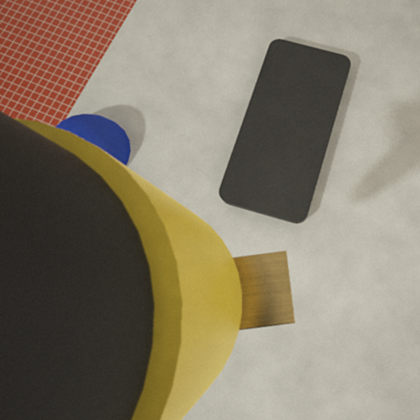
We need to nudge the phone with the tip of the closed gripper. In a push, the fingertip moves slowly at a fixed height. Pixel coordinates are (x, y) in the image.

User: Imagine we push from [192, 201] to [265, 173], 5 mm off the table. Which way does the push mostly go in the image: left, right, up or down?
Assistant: right

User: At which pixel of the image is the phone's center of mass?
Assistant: [287, 127]

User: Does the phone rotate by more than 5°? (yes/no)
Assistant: yes
